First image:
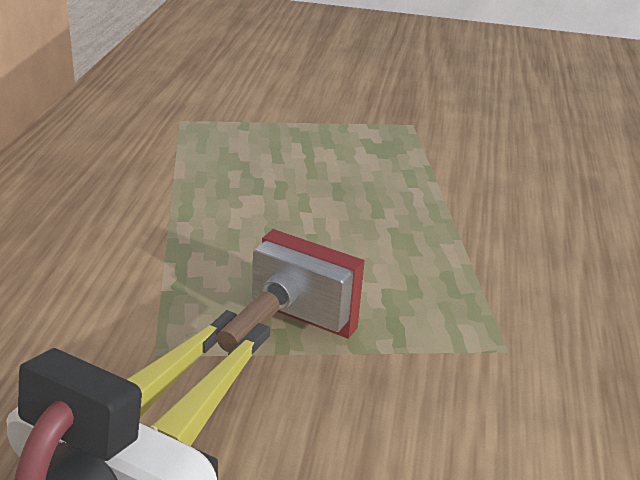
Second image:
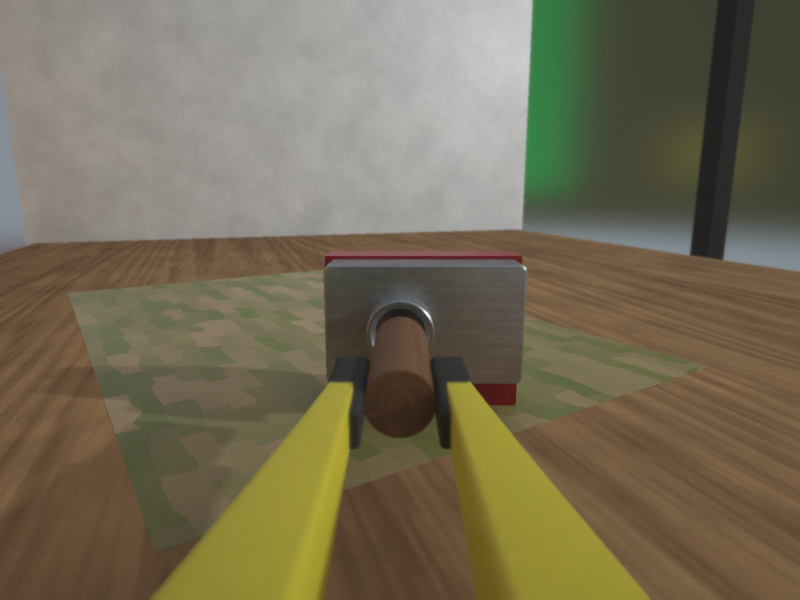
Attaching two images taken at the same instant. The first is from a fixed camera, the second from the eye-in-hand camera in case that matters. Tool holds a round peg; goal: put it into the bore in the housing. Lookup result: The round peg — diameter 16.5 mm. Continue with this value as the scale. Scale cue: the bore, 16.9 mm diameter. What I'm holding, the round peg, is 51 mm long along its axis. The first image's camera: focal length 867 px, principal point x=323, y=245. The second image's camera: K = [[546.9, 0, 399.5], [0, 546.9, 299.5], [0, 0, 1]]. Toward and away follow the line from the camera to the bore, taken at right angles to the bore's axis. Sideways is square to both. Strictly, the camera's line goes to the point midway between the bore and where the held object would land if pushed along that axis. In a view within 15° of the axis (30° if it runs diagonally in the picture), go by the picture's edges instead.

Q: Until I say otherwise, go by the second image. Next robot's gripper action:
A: It's lined up and straight, so slide it straight in.

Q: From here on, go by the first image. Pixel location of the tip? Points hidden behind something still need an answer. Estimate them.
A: x=269, y=302

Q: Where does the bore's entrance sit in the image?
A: x=275, y=295

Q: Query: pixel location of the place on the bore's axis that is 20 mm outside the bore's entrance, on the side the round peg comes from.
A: x=260, y=310

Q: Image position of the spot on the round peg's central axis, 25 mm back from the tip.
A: x=249, y=321

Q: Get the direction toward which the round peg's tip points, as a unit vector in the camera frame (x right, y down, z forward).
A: [0.47, -0.45, 0.76]

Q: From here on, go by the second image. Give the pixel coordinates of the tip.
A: x=400, y=341

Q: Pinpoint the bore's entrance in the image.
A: x=400, y=334

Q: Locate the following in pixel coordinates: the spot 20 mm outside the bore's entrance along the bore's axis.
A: x=400, y=352

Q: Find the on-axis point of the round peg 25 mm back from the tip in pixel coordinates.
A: x=400, y=367

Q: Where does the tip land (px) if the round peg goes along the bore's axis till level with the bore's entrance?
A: x=400, y=334

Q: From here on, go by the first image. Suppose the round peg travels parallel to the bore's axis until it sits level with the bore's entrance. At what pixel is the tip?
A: x=275, y=295
